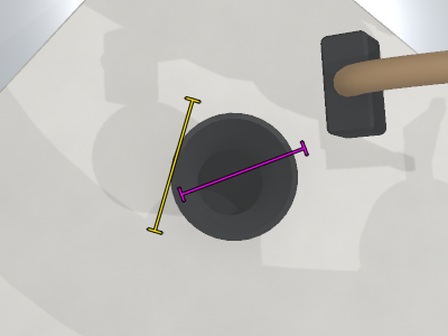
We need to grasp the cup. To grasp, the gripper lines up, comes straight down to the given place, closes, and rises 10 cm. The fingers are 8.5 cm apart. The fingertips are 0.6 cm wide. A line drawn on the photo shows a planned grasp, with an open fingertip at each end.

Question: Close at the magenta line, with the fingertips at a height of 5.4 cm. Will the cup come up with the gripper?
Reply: No.
